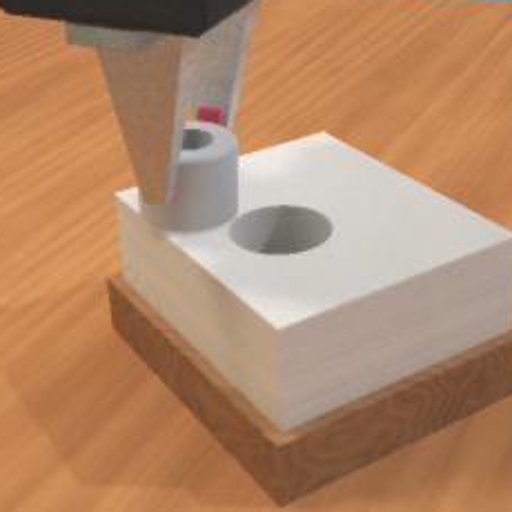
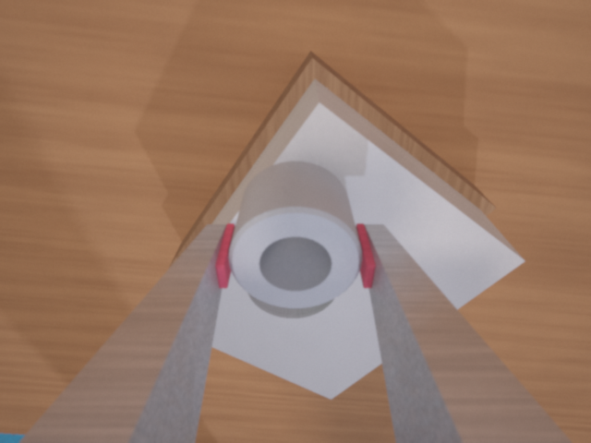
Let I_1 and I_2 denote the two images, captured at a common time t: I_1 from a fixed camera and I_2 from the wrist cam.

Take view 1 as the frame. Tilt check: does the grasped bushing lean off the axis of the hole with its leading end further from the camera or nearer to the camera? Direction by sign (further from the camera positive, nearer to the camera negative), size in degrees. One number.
0
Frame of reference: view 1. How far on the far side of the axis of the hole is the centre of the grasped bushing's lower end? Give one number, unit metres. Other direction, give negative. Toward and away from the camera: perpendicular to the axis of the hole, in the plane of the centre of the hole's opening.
0.014
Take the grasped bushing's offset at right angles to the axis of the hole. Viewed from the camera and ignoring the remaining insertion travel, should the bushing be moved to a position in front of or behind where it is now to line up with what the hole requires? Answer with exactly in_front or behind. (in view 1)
in_front
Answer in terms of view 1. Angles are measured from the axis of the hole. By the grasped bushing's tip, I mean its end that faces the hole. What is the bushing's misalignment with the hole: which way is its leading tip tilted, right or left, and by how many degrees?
Left, 2 degrees
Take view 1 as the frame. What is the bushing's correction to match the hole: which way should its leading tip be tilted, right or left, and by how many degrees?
Right, 2 degrees
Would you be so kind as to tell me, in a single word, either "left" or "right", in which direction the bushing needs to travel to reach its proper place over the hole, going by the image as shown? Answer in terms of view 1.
right
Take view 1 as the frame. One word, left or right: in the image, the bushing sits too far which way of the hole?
left
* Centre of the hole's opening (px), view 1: (280, 229)
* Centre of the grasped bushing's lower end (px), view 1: (188, 208)
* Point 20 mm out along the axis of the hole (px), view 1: (278, 166)
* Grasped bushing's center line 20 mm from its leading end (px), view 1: (186, 148)
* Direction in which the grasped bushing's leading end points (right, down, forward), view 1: [0.00, 0.92, 0.39]
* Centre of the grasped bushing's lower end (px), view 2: (295, 210)
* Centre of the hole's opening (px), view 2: (292, 286)
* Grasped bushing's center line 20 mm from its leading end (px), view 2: (295, 257)
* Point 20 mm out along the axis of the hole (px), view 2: (290, 335)
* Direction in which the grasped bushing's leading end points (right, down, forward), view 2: [0.00, -0.57, 0.82]
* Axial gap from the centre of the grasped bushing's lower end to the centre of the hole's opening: 0.002 m
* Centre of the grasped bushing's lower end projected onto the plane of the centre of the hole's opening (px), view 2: (295, 207)
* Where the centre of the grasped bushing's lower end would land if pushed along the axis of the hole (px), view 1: (189, 213)
